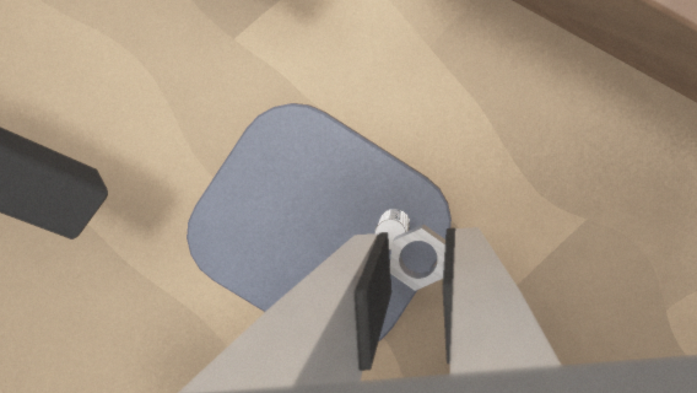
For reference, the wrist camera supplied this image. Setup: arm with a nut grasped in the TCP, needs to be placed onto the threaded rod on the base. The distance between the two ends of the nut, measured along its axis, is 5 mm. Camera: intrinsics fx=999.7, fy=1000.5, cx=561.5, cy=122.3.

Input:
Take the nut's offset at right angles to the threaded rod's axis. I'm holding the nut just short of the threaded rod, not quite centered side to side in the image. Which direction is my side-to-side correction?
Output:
Leftward.
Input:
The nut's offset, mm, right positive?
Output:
5.5 mm
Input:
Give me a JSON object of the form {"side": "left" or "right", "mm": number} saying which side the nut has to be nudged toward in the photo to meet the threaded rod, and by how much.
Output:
{"side": "left", "mm": 5.5}
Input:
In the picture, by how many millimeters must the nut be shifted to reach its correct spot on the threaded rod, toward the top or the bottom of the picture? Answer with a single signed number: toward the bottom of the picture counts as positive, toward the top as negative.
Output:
-3.1 mm
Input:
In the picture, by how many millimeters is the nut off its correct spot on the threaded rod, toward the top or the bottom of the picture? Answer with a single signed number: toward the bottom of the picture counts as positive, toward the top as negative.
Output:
+3.1 mm
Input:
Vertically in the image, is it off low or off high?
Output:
Low
